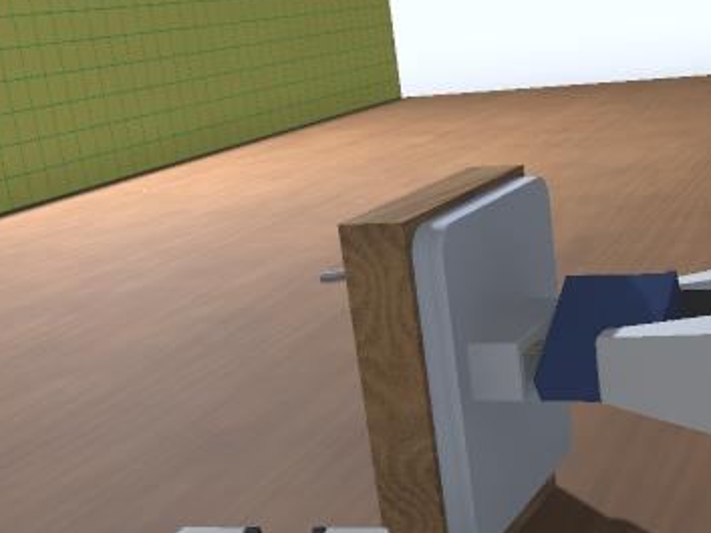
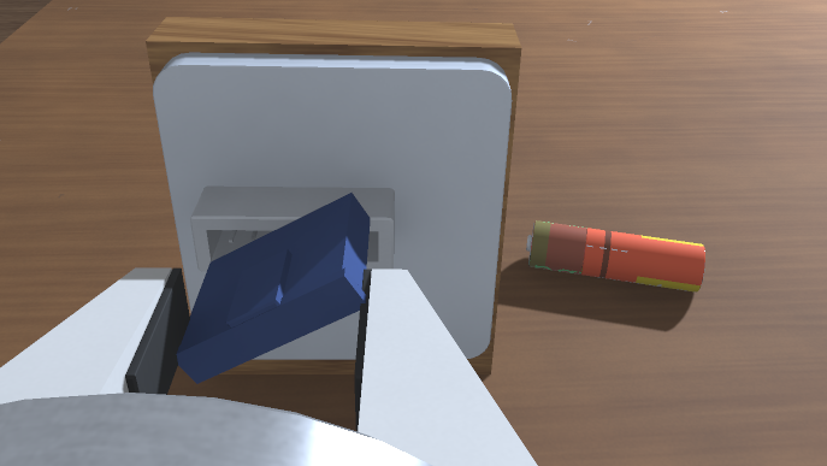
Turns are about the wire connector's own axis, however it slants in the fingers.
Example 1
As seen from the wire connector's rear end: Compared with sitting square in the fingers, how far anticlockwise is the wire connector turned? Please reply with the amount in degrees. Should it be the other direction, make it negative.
30
